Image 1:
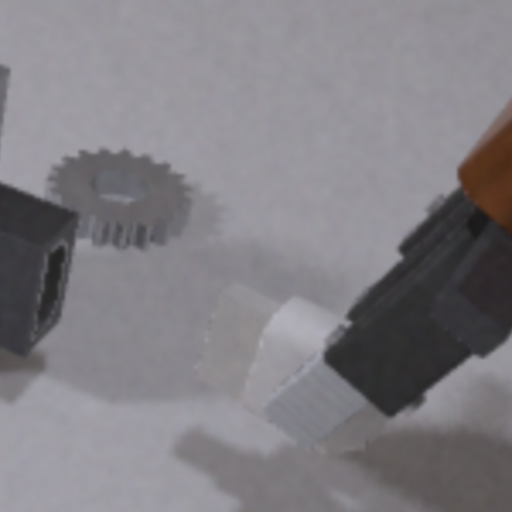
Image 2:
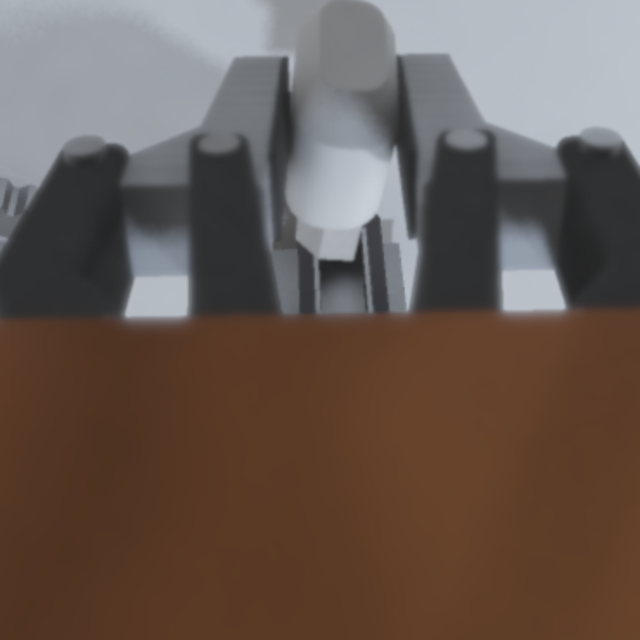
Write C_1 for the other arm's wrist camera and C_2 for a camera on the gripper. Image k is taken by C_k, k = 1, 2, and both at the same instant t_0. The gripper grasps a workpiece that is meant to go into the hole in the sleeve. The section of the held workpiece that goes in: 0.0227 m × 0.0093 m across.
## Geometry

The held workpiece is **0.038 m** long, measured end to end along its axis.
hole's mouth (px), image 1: (51, 286)
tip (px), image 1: (217, 326)
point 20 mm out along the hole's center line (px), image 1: (131, 321)
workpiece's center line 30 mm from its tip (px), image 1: (347, 392)
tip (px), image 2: (324, 200)
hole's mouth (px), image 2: (342, 280)
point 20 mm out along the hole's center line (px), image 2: (341, 227)
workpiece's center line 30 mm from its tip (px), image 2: (346, 81)
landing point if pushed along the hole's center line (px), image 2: (329, 305)
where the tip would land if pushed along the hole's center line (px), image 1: (61, 261)
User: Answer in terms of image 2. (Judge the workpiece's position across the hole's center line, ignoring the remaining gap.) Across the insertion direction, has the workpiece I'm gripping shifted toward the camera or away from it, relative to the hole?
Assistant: It has shifted toward the camera.
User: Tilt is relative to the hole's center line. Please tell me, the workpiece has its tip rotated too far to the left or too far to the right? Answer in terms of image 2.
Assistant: Too far to the left.
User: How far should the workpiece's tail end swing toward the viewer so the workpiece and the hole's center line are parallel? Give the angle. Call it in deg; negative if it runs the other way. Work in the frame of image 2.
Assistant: 0
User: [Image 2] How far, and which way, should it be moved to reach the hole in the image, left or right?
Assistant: 2.9 mm right
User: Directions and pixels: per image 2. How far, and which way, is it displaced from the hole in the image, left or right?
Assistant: 2.9 mm left
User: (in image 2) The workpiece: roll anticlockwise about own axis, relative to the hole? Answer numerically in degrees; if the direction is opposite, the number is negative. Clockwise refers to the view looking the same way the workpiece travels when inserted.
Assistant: -3
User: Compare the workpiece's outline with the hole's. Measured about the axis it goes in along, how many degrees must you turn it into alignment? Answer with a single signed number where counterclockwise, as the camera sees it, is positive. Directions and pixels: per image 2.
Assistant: +3 degrees
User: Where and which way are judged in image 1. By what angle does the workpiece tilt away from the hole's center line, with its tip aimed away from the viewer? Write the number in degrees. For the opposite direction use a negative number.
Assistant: 6
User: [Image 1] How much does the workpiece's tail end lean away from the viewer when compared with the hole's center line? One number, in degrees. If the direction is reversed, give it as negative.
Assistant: -6
